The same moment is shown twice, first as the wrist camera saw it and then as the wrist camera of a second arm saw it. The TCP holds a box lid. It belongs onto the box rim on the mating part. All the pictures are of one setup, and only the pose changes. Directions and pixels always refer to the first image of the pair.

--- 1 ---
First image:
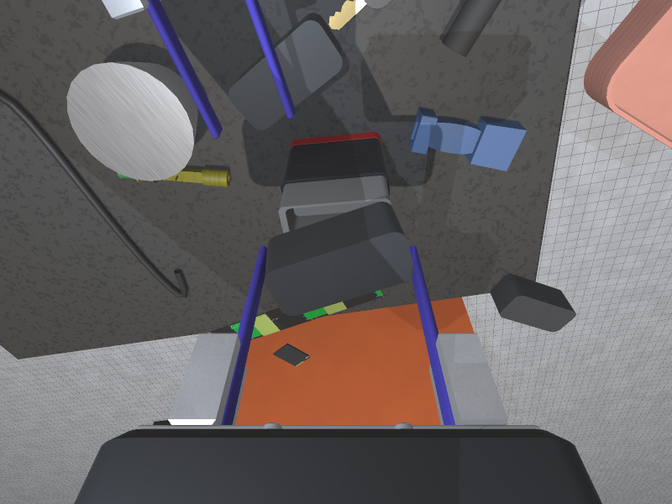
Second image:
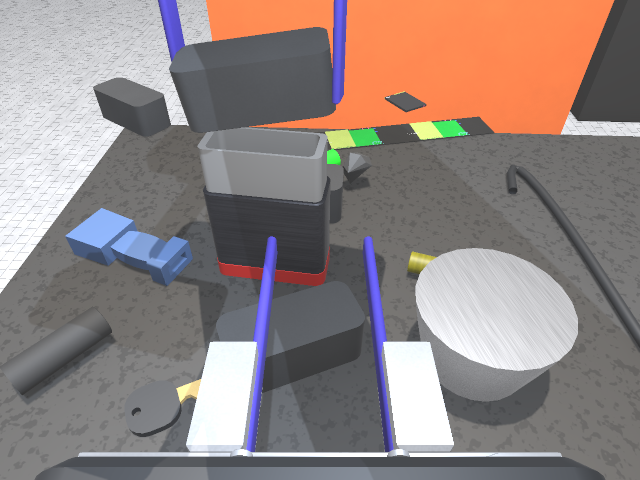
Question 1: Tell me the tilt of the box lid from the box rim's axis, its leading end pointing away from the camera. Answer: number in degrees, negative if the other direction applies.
3
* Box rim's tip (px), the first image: [335, 221]

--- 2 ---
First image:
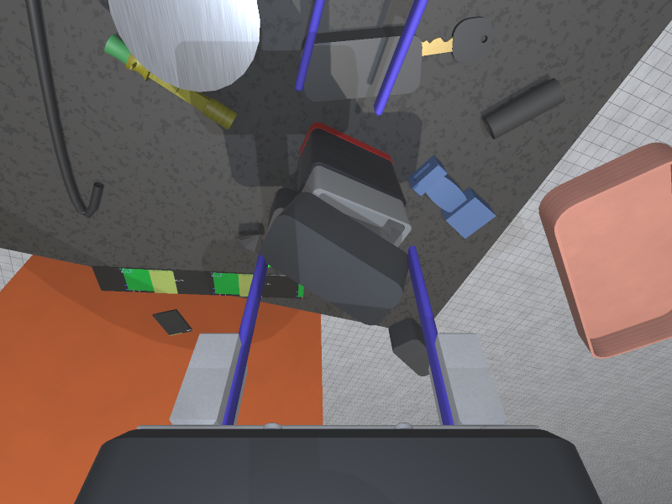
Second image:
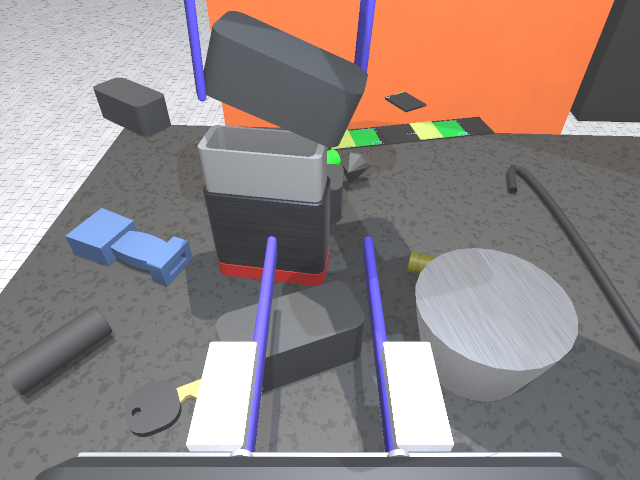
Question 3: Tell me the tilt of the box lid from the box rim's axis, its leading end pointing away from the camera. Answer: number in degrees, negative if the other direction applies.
11
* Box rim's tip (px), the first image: [356, 223]

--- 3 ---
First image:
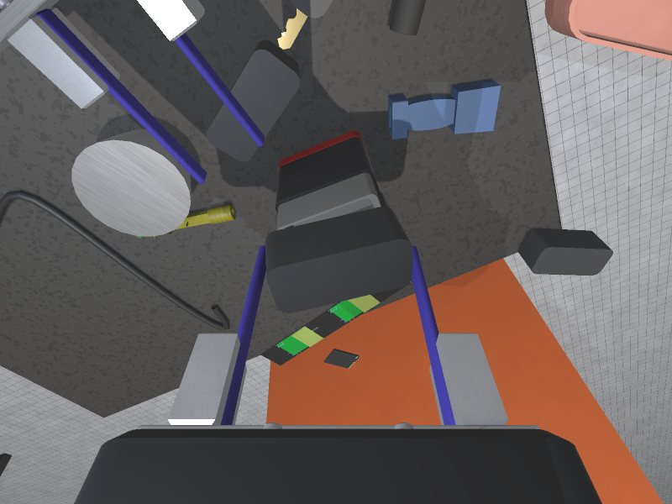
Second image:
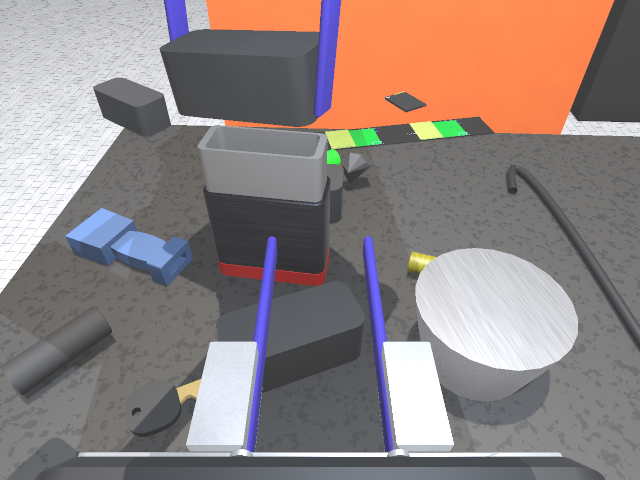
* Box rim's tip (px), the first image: [331, 227]

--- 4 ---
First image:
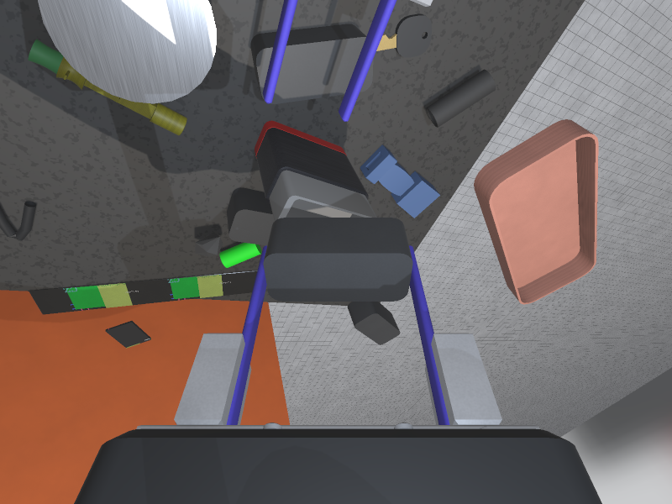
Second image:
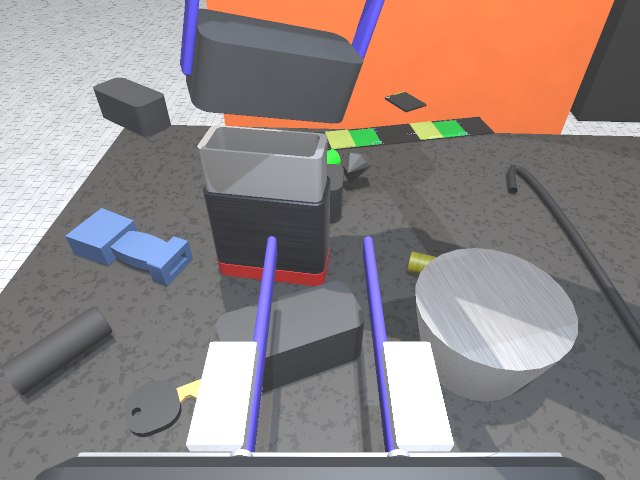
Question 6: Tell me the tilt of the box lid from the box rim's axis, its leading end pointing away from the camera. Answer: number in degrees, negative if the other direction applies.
10
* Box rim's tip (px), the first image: [329, 223]
